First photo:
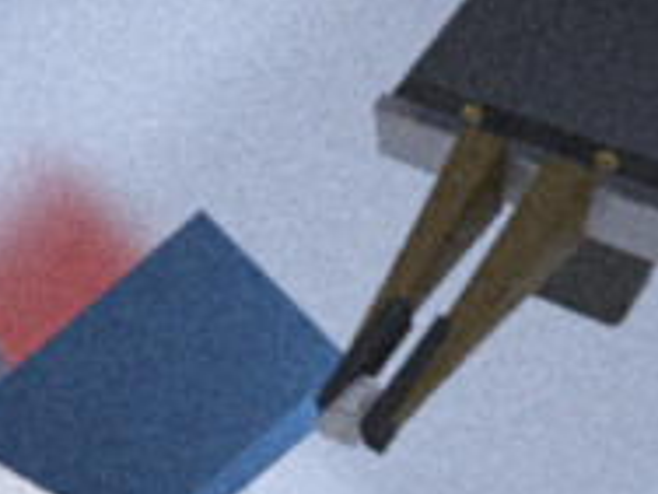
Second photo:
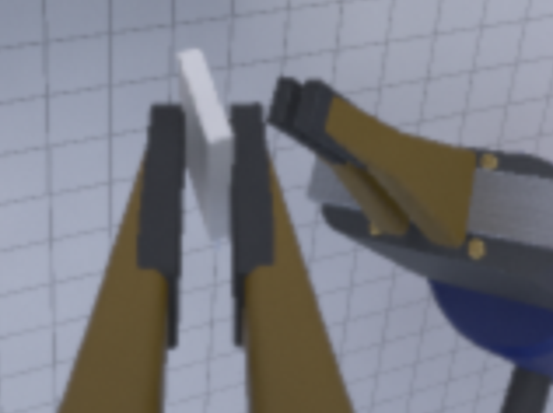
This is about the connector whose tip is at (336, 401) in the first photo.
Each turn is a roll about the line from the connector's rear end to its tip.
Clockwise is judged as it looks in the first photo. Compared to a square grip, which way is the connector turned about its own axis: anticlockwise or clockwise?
clockwise

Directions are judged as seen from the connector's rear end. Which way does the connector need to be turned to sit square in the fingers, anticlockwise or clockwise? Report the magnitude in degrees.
17° clockwise
